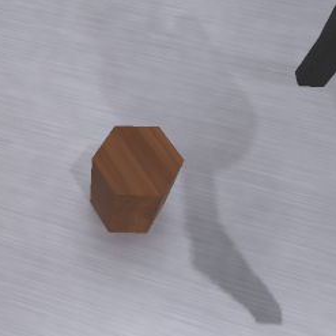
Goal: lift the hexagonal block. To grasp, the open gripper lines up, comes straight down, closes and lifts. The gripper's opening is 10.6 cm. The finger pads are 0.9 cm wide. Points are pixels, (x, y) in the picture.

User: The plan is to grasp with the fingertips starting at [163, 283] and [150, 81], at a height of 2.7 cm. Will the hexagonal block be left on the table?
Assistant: No.
